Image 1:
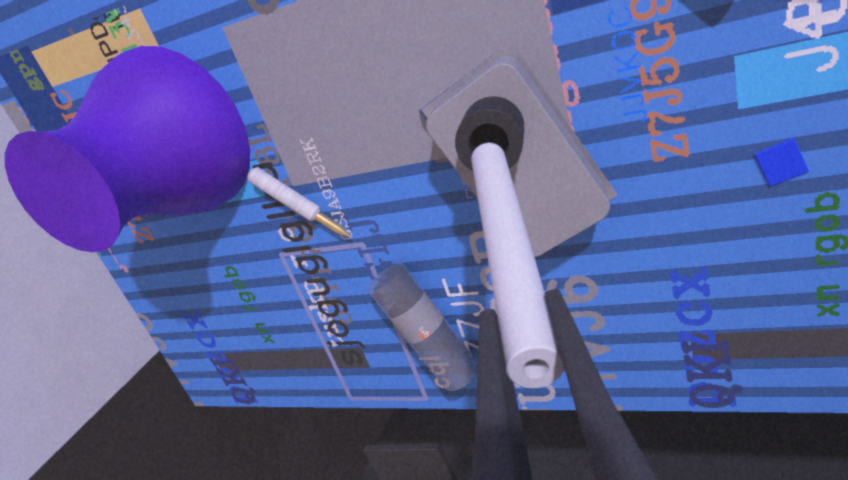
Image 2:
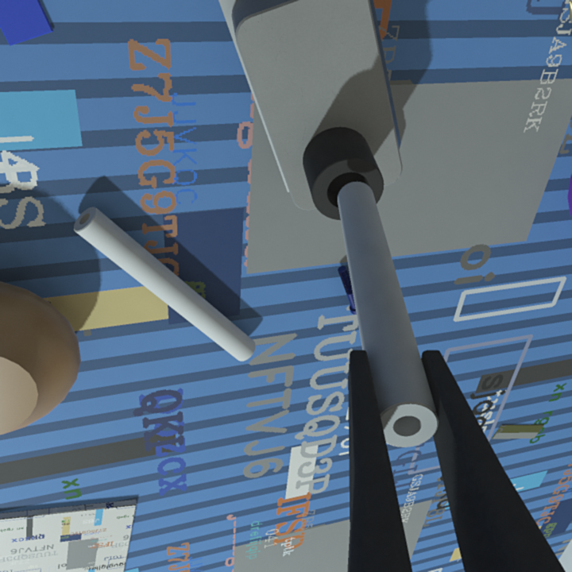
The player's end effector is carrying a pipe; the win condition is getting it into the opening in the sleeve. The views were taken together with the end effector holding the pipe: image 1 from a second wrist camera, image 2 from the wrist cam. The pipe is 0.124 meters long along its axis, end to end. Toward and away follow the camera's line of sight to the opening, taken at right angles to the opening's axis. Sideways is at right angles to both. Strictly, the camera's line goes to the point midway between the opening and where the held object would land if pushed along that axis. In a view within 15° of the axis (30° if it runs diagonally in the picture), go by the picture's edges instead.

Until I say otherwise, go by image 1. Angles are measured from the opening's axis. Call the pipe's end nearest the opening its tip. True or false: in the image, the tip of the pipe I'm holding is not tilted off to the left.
False
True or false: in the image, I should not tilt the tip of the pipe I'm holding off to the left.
True
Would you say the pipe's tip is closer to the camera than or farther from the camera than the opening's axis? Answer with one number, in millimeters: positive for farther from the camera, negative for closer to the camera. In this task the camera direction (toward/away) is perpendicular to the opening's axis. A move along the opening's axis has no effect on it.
3.2
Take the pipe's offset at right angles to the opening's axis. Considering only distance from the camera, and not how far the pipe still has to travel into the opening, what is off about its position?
It is too far from the camera
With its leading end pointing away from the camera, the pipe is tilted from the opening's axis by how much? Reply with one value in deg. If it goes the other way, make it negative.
-3.9
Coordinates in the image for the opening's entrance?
[488, 143]
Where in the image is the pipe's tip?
[488, 158]
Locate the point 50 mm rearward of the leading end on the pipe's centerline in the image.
[501, 217]
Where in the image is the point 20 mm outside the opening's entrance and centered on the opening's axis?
[484, 157]
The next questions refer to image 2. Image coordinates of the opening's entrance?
[348, 190]
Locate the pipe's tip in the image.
[355, 198]
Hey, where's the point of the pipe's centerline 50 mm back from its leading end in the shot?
[370, 262]
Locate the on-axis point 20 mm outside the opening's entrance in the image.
[358, 219]
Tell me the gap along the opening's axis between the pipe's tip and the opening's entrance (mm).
11.0 mm
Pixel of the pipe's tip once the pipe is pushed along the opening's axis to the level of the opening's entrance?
[349, 183]
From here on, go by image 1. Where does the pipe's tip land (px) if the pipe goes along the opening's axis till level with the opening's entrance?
[490, 151]
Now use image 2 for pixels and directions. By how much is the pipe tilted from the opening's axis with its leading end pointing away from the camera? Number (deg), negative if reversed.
11.5
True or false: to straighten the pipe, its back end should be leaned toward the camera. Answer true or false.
false
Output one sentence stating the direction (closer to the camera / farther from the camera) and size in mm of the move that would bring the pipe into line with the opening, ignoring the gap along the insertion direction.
Move it 3.1 mm farther from the camera.
